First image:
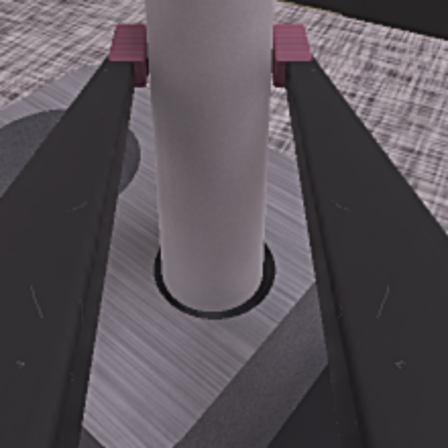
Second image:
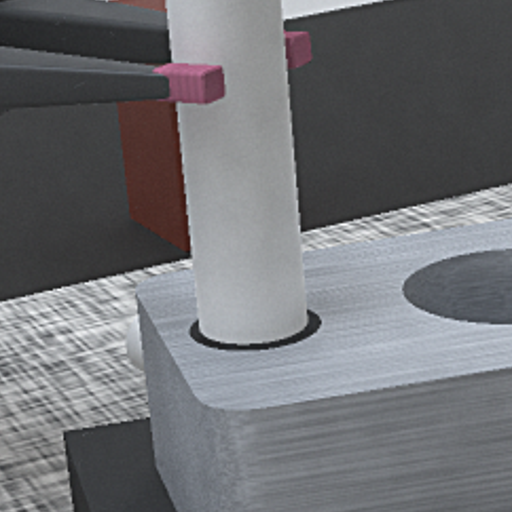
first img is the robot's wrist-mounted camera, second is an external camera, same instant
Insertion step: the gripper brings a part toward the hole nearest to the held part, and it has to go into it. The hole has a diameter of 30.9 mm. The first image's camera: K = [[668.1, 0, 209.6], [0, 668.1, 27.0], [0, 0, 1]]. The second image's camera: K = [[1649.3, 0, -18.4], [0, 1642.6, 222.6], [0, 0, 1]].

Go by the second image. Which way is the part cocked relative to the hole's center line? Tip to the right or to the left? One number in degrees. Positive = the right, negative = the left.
-0.2
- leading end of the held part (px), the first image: [212, 268]
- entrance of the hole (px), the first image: [214, 266]
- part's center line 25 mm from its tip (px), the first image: [211, 194]
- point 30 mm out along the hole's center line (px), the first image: [214, 176]
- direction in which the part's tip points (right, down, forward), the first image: [0.01, 0.87, 0.50]
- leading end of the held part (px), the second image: [253, 324]
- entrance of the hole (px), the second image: [254, 326]
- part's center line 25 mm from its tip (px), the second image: [244, 223]
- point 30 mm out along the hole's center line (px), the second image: [243, 205]
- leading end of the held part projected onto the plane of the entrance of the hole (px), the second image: [253, 325]
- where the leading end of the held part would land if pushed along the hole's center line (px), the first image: [212, 268]

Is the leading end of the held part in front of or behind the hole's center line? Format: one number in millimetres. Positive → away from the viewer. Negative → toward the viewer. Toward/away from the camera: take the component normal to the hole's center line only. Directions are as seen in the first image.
-0.8
